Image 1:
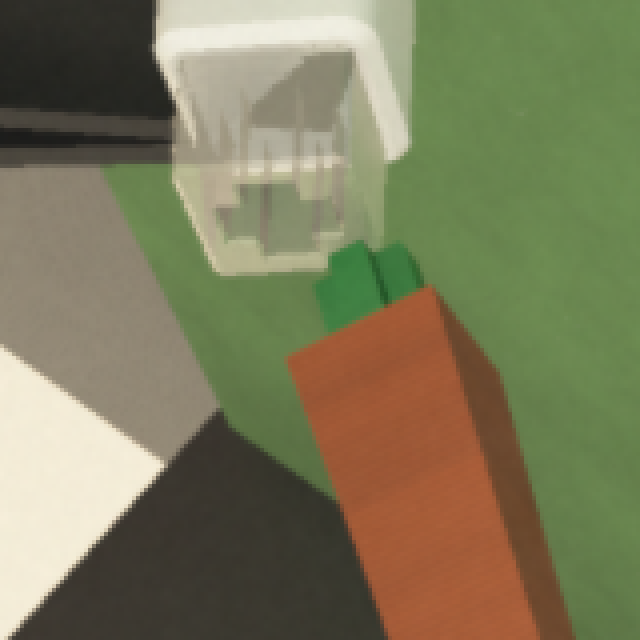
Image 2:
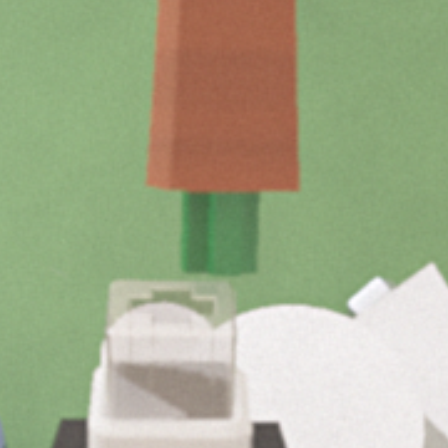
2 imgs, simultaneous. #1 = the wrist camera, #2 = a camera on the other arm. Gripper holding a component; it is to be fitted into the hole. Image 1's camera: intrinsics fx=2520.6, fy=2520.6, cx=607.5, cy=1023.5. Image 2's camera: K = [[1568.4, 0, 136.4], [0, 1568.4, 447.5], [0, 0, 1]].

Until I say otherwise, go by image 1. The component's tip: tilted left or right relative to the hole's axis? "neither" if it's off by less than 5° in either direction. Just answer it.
left
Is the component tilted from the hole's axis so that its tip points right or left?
left
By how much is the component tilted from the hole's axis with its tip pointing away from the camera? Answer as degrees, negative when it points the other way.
4
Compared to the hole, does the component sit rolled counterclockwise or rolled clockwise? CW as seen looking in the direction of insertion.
counterclockwise
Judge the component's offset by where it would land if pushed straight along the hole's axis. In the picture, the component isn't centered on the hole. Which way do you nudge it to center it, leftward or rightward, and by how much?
Leftward, 5.5 mm
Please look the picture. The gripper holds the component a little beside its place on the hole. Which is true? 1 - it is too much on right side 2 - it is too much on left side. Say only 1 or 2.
1
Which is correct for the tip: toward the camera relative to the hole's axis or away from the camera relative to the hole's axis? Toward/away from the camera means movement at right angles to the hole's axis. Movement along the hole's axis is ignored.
away
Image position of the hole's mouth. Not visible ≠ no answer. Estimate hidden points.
(279, 222)
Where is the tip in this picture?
(364, 271)
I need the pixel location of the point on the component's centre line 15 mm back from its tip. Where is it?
(427, 463)
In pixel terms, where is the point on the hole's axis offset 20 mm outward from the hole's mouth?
(264, 503)
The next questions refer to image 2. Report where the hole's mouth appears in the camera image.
(172, 304)
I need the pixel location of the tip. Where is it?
(218, 272)
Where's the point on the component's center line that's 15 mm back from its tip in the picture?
(222, 101)
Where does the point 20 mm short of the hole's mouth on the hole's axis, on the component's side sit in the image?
(175, 79)
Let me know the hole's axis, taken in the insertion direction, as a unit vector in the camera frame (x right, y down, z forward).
[0.00, 0.87, 0.49]
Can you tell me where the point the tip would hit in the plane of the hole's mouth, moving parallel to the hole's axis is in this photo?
(218, 284)
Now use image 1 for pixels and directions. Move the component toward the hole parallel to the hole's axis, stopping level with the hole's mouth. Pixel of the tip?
(364, 255)
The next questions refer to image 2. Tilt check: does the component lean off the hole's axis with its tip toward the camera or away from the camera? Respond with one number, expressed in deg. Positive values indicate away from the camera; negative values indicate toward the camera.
-17
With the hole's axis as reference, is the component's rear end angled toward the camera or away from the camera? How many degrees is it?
away, 17°
